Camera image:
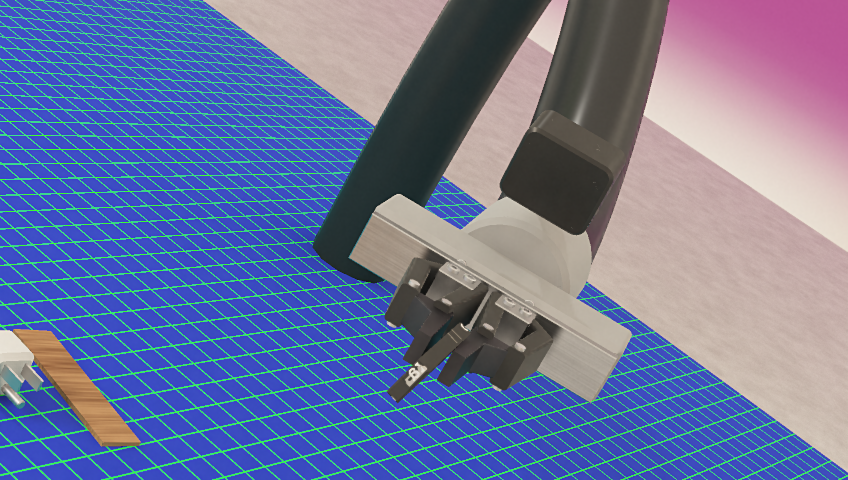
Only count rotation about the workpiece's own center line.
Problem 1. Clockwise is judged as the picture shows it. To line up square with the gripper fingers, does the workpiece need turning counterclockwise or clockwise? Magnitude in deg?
Counterclockwise, 15°
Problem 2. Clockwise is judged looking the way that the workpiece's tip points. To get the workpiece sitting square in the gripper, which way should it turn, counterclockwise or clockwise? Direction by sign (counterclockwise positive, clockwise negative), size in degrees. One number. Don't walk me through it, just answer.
-15
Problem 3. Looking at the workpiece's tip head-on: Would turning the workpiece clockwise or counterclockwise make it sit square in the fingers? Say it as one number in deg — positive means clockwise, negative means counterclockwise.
-15
